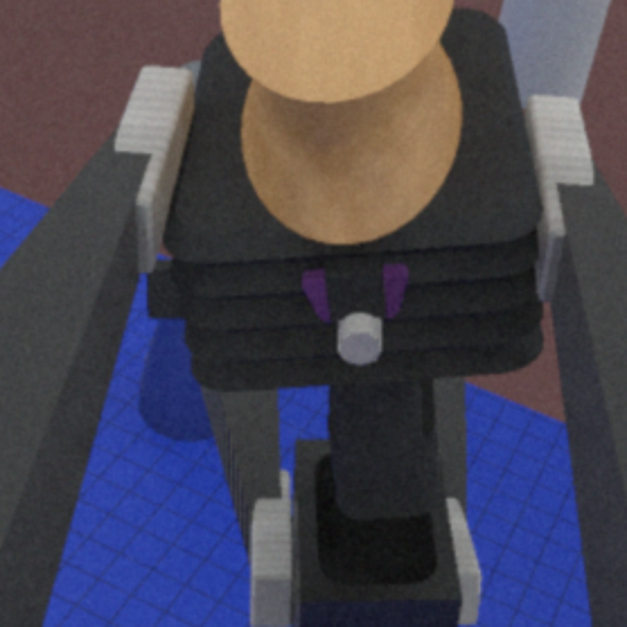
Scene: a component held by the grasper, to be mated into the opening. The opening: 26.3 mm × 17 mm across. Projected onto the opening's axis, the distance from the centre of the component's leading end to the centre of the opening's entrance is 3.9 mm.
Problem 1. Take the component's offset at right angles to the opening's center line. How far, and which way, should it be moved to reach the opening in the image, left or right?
1.4 mm left
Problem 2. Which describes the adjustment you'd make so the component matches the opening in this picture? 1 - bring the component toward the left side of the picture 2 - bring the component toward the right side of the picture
1
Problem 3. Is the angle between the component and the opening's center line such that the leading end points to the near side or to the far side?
far side
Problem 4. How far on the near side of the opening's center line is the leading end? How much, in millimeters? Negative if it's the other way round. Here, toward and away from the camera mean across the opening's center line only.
-7.5
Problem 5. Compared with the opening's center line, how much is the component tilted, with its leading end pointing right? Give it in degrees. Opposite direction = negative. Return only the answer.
9
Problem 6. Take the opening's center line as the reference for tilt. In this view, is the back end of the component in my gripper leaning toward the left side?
Yes
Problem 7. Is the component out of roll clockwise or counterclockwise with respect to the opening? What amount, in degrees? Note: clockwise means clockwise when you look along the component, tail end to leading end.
clockwise, 4°
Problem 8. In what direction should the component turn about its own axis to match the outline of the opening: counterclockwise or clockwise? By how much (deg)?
counterclockwise, 4°
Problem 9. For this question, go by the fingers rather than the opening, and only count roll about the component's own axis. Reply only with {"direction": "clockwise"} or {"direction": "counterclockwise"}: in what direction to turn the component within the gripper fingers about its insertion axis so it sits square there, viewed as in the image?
{"direction": "clockwise"}
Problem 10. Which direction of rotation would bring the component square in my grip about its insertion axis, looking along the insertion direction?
Clockwise
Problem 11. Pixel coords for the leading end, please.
[388, 459]
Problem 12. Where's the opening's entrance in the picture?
[373, 514]
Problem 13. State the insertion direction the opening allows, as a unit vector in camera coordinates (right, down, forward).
[-0.08, 0.83, 0.55]
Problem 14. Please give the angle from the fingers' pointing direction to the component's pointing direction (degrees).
88°
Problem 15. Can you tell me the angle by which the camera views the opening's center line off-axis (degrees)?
44°
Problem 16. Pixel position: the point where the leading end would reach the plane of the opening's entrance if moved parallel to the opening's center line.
[386, 478]
